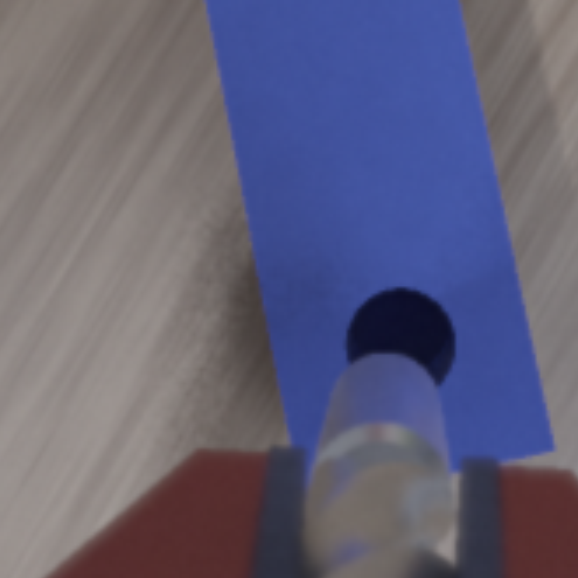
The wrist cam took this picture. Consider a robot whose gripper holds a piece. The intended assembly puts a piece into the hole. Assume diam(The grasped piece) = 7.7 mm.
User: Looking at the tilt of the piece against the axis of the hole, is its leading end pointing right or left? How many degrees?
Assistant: 0.0°
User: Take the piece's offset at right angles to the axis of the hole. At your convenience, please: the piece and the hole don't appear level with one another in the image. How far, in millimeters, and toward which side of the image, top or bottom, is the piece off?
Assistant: Toward the bottom, 2.4 mm
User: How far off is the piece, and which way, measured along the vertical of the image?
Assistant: 2.4 mm toward the bottom
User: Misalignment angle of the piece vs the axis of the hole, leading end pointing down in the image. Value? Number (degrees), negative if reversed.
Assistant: 0.0
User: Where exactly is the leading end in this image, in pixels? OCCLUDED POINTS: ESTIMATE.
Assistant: (385, 409)
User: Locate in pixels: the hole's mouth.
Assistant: (400, 344)
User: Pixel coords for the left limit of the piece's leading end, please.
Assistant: (340, 409)
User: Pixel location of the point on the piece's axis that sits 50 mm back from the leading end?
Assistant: (376, 567)
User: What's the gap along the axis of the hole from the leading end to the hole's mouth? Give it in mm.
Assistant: Unclear when looking along the axis: probably 13 to 30 mm. A look from the side would help.
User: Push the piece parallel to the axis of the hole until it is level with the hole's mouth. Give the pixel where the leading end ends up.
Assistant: (386, 376)
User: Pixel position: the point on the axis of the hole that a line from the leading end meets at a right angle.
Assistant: (400, 373)
